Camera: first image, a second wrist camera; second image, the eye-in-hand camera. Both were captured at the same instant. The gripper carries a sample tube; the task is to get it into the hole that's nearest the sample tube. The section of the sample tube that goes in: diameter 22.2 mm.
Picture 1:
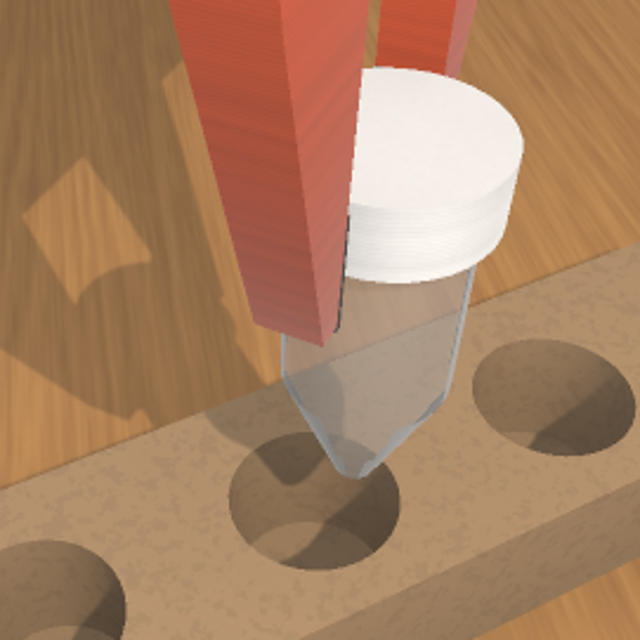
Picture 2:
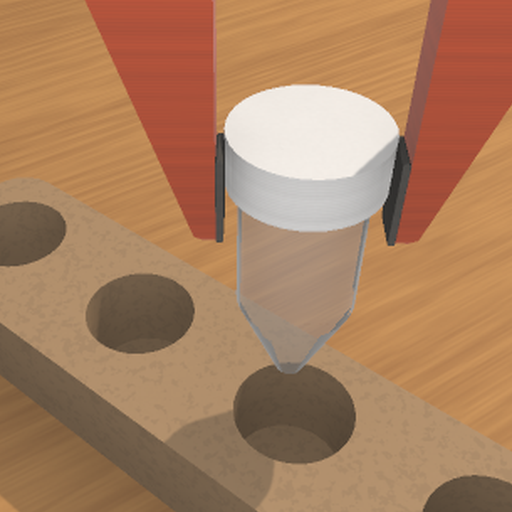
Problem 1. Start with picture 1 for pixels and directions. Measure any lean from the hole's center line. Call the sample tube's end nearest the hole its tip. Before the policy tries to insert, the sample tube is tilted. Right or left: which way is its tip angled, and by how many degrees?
Left, 2 degrees
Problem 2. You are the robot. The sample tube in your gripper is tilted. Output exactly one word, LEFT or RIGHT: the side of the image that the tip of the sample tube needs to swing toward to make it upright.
RIGHT
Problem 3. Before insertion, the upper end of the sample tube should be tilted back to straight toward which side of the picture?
Left
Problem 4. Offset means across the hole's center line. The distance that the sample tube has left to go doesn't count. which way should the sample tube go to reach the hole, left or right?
left
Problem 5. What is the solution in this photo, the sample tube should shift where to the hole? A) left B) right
A
